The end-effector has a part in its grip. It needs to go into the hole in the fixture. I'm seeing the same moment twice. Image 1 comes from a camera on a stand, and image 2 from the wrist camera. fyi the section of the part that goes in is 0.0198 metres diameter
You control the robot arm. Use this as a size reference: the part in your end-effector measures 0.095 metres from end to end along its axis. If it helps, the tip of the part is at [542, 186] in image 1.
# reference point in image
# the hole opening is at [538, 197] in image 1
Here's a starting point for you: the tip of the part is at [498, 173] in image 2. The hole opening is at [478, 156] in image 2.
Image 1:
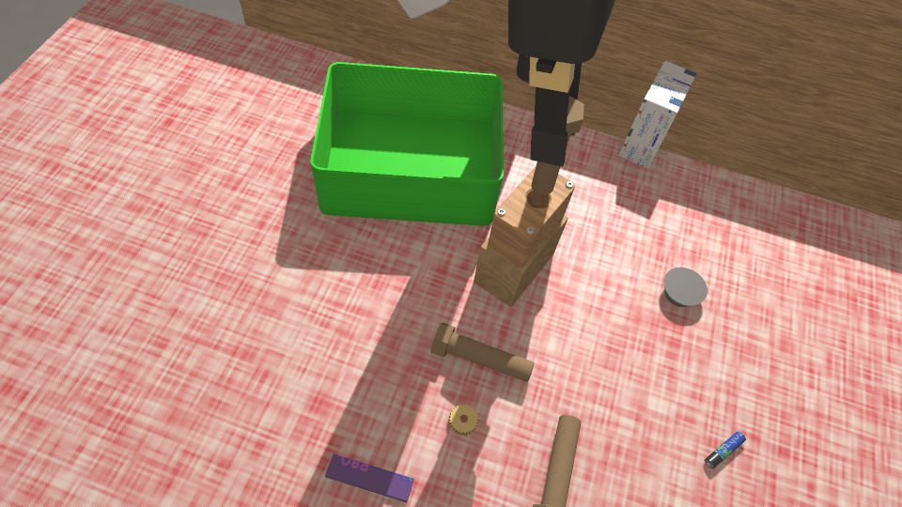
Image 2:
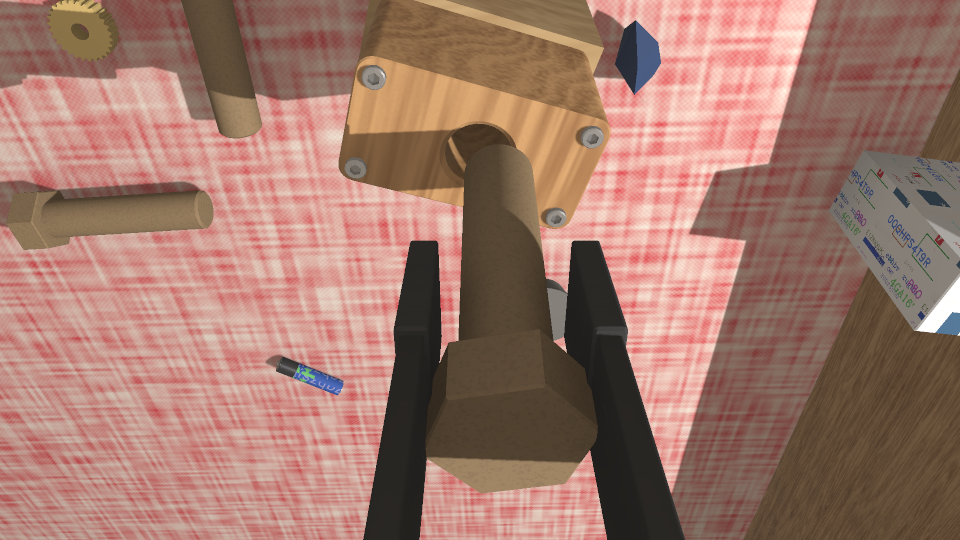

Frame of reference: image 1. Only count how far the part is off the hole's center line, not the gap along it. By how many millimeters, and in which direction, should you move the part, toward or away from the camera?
5.8 mm toward the camera
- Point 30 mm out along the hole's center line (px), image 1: [545, 176]
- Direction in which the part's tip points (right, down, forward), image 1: [-0.05, 0.52, 0.85]
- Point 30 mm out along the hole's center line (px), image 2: [478, 214]
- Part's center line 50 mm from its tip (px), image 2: [503, 283]
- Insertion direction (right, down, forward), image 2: [0.00, -0.64, 0.77]
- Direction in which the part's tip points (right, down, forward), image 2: [0.00, -0.63, 0.78]
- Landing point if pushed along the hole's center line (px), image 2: [497, 157]
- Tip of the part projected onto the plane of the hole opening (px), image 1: [540, 193]
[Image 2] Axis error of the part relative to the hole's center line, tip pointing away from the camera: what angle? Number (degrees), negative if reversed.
+1
